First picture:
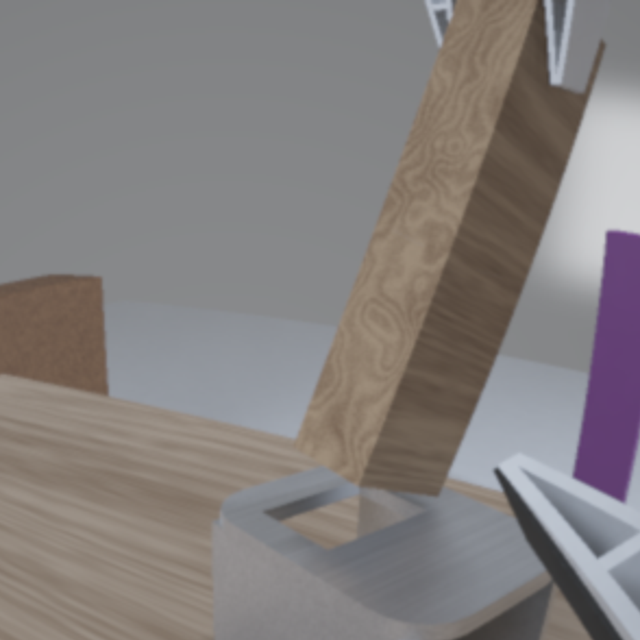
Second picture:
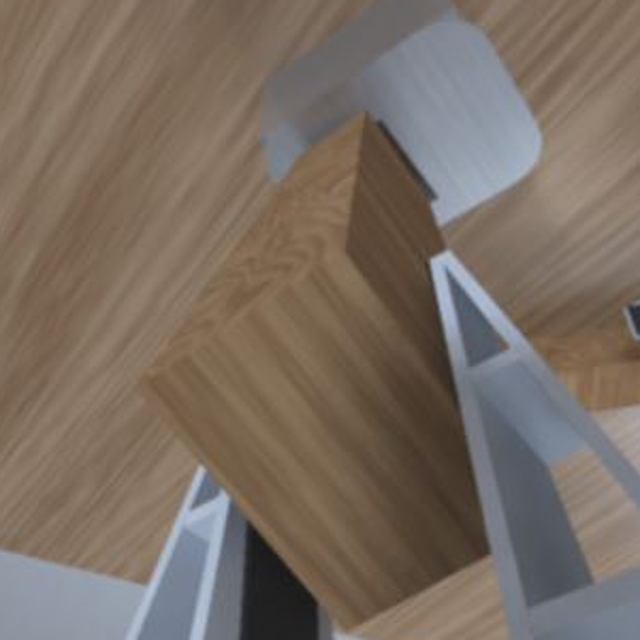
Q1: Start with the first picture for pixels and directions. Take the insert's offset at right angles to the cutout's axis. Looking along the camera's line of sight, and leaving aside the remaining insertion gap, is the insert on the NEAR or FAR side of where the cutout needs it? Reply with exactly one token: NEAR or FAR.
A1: FAR
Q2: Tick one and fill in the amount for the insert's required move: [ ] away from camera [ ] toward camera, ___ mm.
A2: Toward camera, 7 mm
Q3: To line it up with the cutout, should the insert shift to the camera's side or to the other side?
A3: the camera's side
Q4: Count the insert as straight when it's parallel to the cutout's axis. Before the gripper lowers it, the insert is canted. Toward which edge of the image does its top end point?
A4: Right
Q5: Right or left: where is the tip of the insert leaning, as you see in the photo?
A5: left
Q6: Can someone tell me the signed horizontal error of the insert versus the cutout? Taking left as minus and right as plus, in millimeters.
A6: +5 mm
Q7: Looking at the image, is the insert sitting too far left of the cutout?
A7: No
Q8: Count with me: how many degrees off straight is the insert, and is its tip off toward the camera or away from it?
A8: 11 degrees, toward the camera.
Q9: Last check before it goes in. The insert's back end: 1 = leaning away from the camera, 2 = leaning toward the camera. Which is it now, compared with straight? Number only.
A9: 1
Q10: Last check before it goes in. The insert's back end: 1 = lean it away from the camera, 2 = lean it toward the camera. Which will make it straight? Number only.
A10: 2
